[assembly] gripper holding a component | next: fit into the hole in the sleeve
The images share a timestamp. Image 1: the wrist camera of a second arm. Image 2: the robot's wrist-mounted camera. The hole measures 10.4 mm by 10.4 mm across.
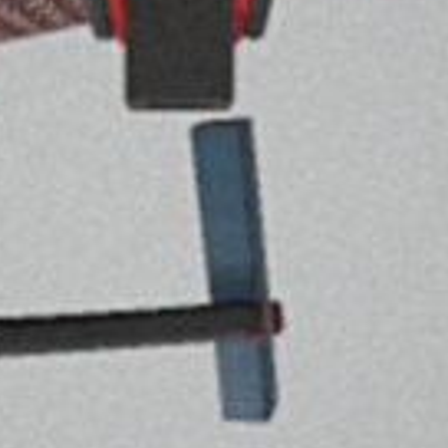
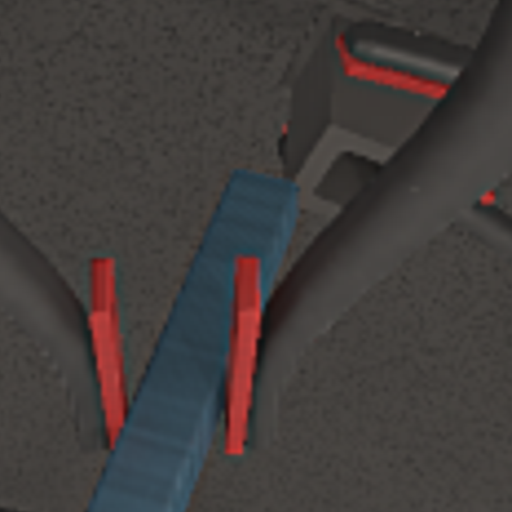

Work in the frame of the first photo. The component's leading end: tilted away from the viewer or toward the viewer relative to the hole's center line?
toward
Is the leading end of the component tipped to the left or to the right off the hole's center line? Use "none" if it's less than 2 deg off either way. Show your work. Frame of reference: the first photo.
Leading end at [221, 121]
50 mm back along its center line: [248, 386]
If it were straight, that would be at [220, 405]
The difference has a component of 30.0 px to the right
At about 5.45 px/mm, that's 30.0 / 5.45 = 5.5 mm
Its rear end leans asin(5.5 / 50) = 6° that way, so its leading end points to the left
Answer: left
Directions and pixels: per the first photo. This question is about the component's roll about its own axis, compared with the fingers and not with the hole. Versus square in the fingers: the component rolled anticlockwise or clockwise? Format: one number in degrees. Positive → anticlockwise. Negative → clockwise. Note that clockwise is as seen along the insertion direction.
2
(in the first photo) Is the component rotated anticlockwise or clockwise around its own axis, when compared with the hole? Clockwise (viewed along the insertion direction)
anticlockwise
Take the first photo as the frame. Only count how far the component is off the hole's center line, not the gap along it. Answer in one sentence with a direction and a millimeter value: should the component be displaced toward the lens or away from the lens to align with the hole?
It should be displaced 11.3 mm toward the lens.
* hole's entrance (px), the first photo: [179, 106]
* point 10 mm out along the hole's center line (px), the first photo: [179, 169]
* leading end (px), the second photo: [264, 197]
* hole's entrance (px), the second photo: [360, 185]
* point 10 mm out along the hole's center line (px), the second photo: [358, 238]
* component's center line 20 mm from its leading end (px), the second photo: [219, 307]
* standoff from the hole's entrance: 1.5 mm
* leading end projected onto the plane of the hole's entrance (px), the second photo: [265, 189]
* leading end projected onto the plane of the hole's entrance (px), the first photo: [221, 113]
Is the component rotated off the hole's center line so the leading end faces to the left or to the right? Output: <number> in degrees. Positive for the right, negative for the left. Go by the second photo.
13
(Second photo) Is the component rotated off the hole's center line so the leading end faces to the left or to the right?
right
